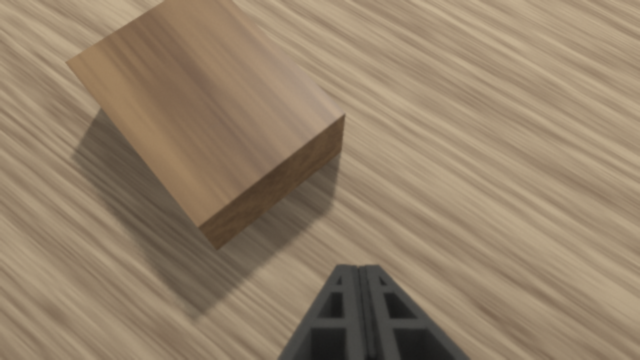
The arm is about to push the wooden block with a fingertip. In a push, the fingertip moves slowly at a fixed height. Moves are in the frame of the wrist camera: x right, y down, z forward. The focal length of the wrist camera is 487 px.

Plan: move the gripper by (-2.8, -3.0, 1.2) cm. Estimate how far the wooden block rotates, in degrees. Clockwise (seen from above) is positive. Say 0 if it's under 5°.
0
